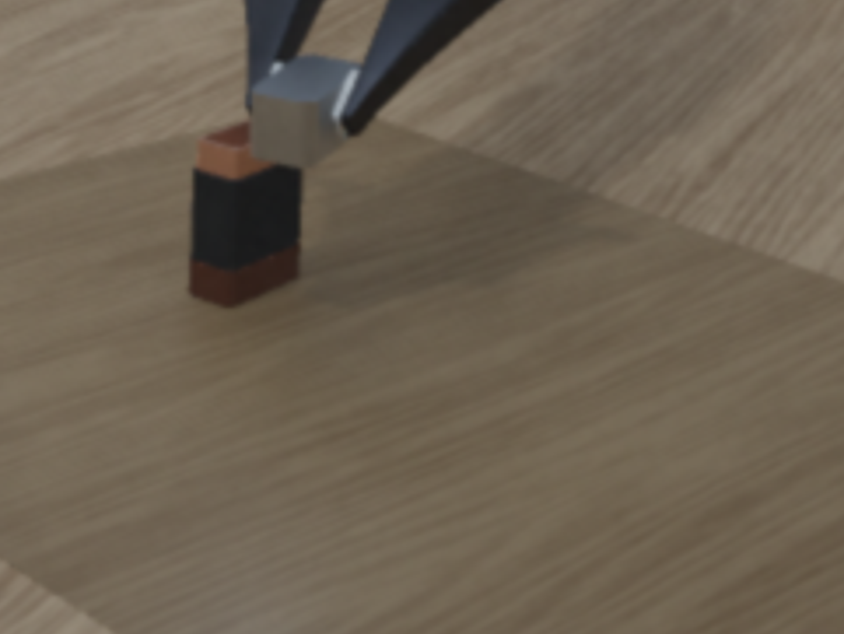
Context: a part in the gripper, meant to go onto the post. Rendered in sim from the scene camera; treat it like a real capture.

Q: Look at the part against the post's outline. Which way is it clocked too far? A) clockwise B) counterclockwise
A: B
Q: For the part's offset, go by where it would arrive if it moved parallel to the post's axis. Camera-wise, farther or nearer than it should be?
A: Nearer
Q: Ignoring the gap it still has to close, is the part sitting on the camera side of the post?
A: Yes
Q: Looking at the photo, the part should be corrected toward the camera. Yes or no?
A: No
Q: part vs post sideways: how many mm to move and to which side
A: 15 mm, left
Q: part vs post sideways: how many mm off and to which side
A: 15 mm, right
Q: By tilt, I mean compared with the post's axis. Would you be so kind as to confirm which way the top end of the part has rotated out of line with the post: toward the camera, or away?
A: Toward
